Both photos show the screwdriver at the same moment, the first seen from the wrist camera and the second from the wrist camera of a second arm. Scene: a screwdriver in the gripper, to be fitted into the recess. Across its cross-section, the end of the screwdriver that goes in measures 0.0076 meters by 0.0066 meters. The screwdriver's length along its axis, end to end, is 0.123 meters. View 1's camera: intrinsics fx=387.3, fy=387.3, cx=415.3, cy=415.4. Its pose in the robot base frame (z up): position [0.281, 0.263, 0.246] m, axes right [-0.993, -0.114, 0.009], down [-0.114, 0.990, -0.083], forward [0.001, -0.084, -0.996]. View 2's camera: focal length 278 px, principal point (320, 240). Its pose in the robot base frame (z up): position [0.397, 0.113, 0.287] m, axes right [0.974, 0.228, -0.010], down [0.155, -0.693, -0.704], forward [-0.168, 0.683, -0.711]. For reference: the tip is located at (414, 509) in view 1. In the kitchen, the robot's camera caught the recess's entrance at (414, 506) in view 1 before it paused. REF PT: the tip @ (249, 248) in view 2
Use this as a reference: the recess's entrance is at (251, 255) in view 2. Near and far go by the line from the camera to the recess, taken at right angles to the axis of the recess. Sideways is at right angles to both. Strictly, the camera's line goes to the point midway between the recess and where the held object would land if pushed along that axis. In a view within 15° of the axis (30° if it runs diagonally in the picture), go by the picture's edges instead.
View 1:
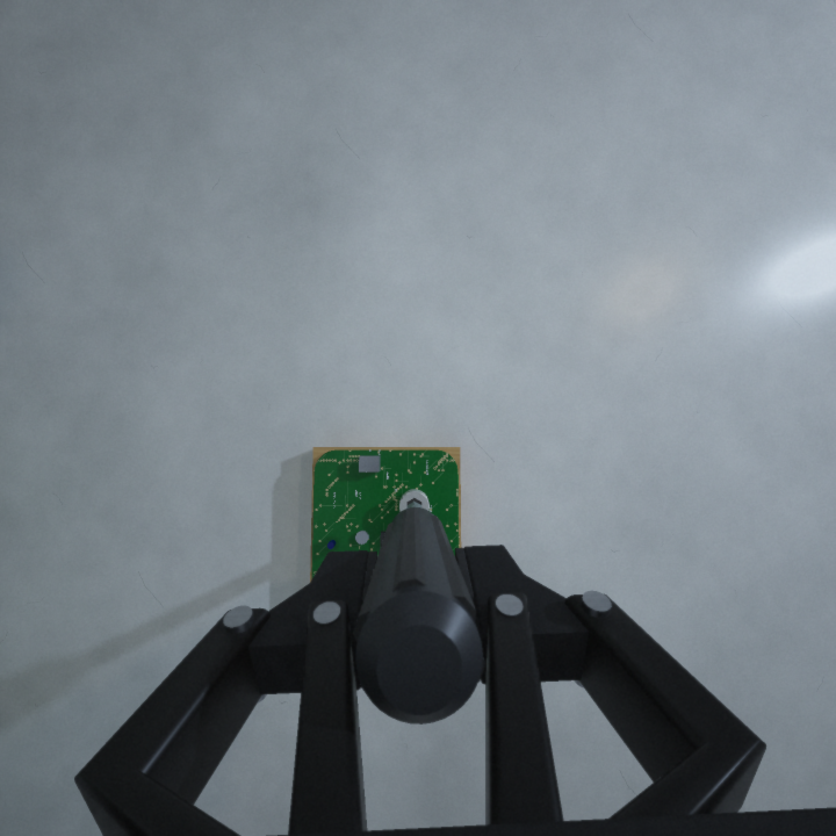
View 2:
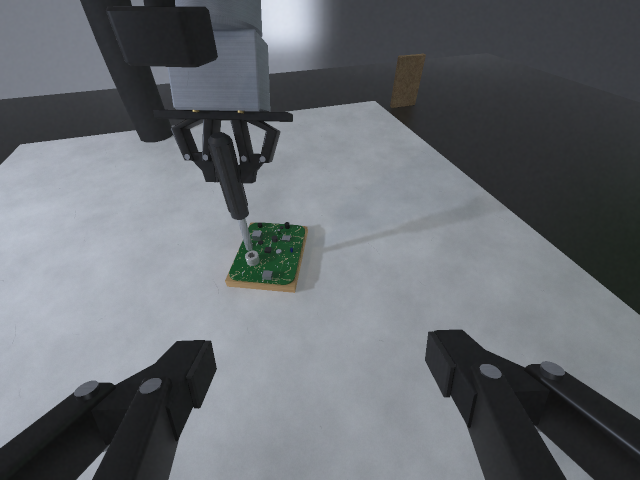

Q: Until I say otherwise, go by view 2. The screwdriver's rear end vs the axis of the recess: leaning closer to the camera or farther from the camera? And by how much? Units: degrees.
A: 0°
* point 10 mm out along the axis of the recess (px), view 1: (414, 510)
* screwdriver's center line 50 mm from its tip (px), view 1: (415, 535)
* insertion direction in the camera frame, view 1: [-0.01, 0.08, 1.00]
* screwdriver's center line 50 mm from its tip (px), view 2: (239, 211)
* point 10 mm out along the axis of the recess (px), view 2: (249, 248)
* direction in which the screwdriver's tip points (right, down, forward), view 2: [0.01, 0.70, 0.71]
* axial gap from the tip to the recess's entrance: 10.5 mm
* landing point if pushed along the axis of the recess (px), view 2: (251, 255)
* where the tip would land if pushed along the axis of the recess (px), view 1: (414, 506)
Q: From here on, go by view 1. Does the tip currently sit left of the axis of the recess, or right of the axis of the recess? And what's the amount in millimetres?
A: 0.0 mm
